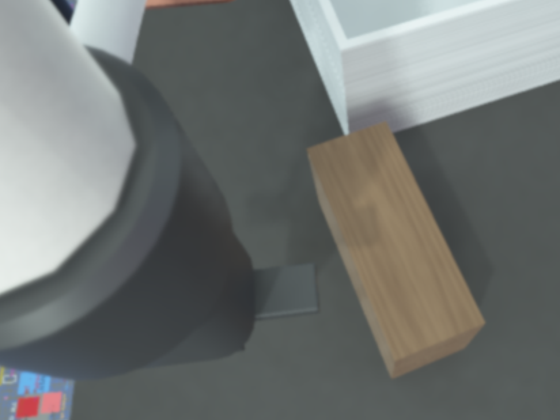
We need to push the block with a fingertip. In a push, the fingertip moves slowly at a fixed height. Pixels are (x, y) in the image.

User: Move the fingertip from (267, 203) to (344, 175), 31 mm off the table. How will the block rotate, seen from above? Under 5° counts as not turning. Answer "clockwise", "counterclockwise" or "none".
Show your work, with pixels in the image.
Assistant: In the image, it goes mostly right.
The center of mass is at (388, 253).
The push's line passes above the center of mass.
Pushing right, above the center of mass, turns it clockwise.
Answer: clockwise
